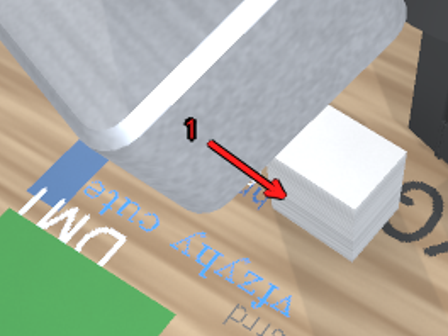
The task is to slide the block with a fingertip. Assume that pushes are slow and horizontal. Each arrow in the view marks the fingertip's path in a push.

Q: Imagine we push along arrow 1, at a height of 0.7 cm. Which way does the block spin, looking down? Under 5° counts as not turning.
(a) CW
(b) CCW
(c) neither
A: b
